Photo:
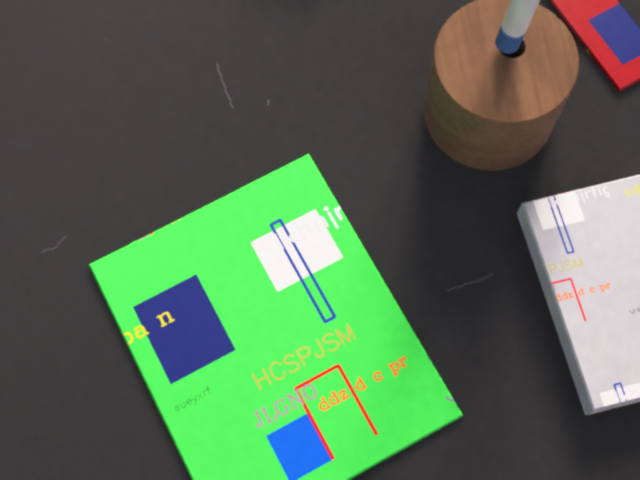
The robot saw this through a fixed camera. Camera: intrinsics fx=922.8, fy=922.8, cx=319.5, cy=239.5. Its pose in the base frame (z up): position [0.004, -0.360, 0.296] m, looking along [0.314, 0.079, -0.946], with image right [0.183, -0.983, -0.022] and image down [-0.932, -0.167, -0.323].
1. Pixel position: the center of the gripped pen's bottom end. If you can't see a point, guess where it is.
(506, 44)

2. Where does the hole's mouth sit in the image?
(512, 46)

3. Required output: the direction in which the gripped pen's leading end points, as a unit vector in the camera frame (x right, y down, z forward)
[-0.06, 0.38, 0.92]

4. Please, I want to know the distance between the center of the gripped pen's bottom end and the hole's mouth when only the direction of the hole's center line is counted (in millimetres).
1.9 mm

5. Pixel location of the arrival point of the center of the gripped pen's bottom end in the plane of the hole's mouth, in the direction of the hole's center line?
(505, 47)

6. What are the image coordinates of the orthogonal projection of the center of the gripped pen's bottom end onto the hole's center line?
(513, 43)

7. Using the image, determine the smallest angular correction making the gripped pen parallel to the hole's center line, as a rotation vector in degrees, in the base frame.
[-4, -5, 0]

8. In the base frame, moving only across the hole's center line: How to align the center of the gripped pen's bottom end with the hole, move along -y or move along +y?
-y

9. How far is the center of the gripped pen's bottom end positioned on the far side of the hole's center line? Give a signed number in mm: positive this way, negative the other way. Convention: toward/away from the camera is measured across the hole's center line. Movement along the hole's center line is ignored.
-1.3

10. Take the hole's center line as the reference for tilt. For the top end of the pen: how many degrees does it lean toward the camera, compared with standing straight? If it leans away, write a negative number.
-5°

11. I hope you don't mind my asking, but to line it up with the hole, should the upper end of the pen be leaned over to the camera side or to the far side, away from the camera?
Camera side

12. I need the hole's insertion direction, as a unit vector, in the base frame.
[0.00, 0.00, -1.00]

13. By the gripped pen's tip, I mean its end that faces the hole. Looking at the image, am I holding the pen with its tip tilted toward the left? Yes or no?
Yes

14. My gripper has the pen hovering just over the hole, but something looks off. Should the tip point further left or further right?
Further right.
